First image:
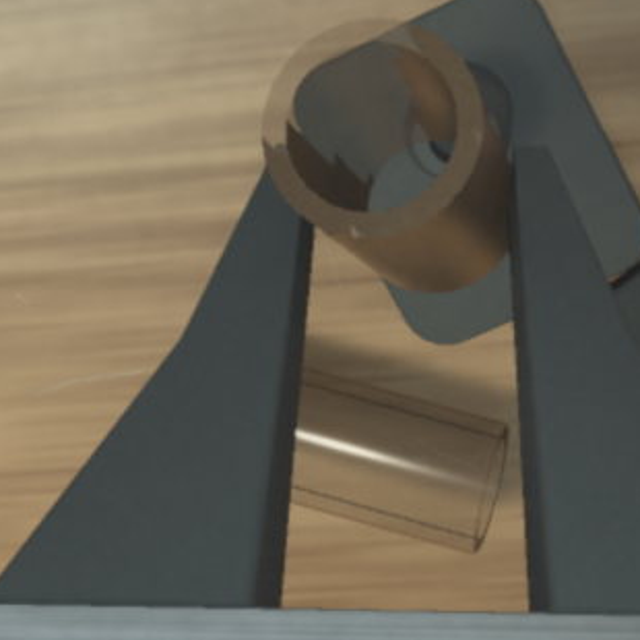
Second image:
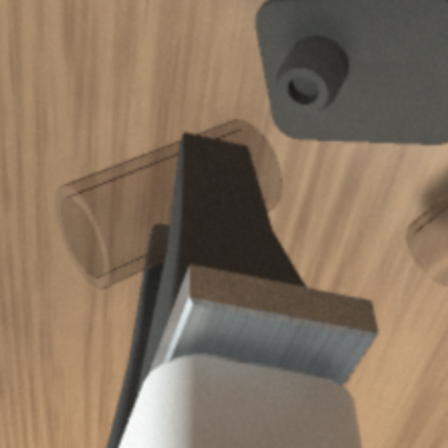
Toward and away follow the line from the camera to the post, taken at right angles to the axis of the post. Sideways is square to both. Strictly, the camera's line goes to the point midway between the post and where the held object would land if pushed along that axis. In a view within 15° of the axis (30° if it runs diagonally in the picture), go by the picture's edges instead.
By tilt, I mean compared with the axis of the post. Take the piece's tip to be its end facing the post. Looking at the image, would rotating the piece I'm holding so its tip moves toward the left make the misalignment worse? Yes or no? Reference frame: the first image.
No
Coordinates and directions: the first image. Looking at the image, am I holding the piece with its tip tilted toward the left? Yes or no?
No
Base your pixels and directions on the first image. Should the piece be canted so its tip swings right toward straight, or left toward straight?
Left
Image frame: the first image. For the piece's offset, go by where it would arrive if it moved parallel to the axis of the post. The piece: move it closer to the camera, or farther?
Farther
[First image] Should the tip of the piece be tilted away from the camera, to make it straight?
No
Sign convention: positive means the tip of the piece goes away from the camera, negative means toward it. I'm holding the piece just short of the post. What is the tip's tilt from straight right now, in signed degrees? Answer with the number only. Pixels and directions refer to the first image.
29
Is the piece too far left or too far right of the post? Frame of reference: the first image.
left
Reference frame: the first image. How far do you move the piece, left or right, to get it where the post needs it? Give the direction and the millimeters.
1.2 mm right
